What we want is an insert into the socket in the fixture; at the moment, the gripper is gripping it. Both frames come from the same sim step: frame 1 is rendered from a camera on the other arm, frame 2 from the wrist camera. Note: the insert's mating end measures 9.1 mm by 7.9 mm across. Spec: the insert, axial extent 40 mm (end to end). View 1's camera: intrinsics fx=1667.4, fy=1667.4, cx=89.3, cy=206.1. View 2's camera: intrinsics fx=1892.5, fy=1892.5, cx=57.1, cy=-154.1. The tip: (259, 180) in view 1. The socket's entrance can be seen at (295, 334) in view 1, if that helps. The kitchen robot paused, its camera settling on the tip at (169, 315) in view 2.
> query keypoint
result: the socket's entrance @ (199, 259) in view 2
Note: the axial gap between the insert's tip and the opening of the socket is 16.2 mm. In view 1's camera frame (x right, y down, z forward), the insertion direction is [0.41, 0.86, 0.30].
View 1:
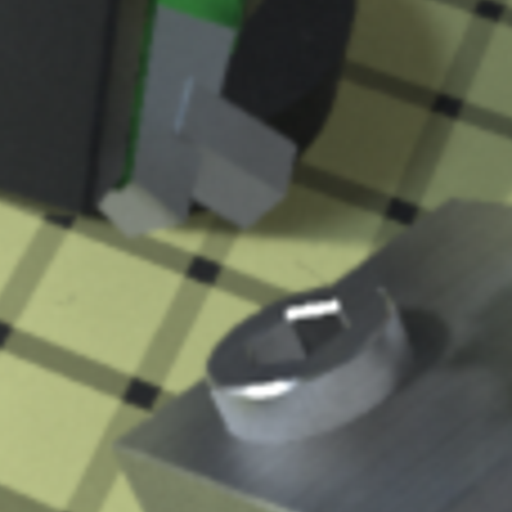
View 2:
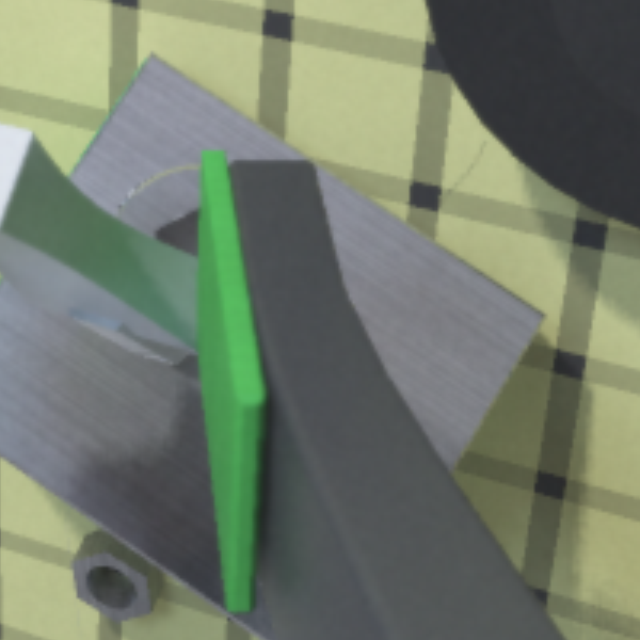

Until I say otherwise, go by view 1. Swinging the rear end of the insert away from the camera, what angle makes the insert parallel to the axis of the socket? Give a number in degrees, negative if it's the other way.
20
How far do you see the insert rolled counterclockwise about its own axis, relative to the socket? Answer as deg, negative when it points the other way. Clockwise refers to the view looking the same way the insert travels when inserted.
16
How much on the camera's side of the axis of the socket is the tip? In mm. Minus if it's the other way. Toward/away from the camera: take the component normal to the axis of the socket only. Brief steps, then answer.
Tip at (259, 180), socket at (295, 334)
Gap along the axis ≈ 16.2 mm
Pushed straight in, it lands at (331, 348)
Its miss has a component of 27.0 px towards the camera
Scale that way ≈ 4.95 px/mm
Offset = 27.0 / 4.95 = 5.5 mm
Answer: 5.5
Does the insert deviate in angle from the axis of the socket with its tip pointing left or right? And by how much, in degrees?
right, 29 degrees
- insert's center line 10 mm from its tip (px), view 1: (167, 124)
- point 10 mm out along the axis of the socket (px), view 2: (207, 260)
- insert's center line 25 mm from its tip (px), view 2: (26, 224)
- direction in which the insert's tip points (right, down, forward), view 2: [0.48, 0.46, 0.75]
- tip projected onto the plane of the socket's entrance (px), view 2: (159, 308)
